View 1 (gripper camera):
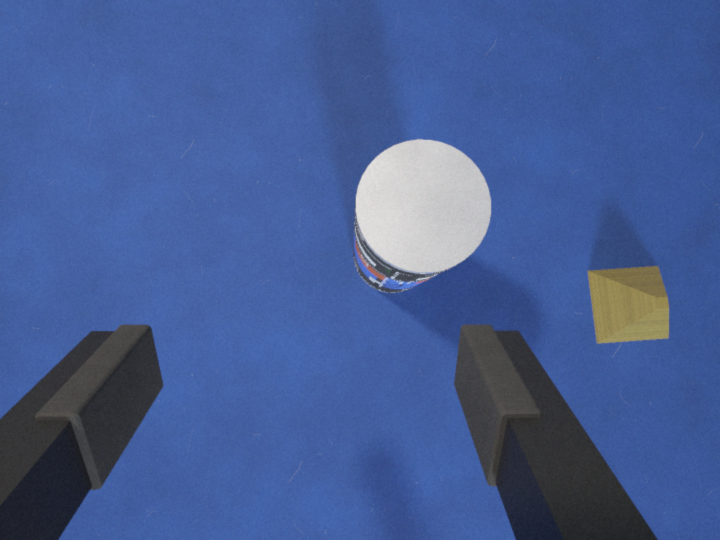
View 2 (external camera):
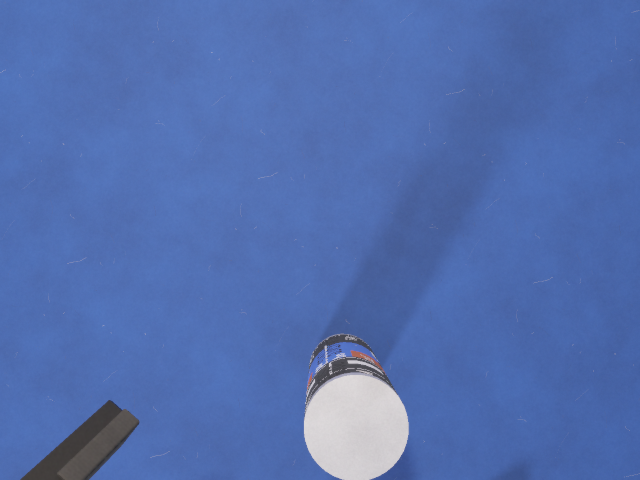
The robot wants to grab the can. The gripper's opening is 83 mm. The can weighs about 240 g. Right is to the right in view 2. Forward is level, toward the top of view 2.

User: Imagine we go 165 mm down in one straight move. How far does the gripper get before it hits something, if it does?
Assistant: All the way
